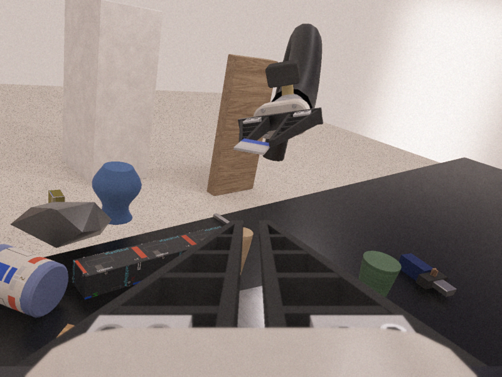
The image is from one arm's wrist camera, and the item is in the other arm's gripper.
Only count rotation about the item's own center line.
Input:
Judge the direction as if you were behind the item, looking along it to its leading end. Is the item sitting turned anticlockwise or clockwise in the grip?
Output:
anticlockwise
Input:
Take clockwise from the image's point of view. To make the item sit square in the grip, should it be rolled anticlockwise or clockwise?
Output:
anticlockwise
